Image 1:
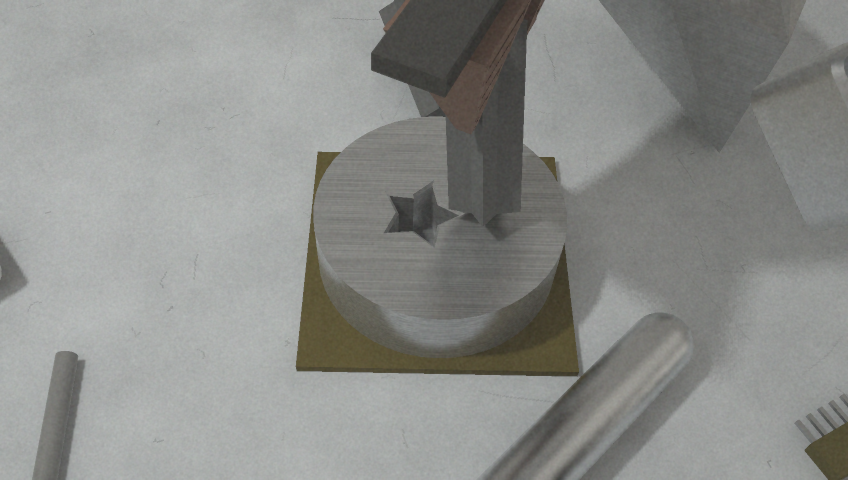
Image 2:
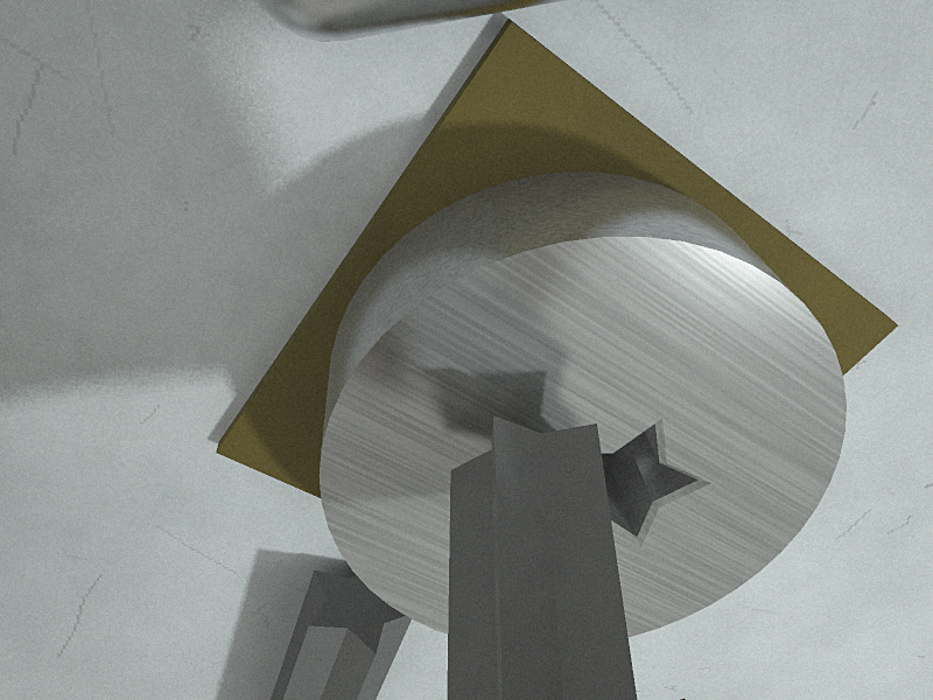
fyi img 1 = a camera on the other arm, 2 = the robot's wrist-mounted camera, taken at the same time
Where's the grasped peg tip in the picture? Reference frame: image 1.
[485, 203]

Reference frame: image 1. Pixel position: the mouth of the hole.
[420, 212]

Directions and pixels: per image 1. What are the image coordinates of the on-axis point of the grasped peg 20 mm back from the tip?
[485, 154]

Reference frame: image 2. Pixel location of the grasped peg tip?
[532, 461]

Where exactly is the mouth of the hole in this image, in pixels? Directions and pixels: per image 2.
[623, 488]

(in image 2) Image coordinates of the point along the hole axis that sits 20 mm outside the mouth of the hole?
[658, 579]

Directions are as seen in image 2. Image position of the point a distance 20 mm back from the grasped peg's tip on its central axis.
[541, 583]

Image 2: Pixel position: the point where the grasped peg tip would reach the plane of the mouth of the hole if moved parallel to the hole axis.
[525, 433]

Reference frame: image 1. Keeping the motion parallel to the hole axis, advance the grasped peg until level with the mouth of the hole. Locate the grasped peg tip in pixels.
[483, 215]

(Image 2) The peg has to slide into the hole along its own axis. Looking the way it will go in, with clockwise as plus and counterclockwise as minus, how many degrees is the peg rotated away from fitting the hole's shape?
+24.4°

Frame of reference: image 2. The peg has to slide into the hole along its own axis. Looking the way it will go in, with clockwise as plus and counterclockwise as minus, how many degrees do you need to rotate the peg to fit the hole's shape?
-24.4°

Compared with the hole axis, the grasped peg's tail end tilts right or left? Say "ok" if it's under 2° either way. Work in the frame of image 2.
Left

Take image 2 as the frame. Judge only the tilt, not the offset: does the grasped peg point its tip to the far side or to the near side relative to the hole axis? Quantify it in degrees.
12.6° to the near side

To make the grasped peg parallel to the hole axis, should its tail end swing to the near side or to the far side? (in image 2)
Near side

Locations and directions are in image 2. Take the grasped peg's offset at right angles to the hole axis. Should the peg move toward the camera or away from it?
away

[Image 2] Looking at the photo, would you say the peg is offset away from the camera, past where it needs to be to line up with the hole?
No
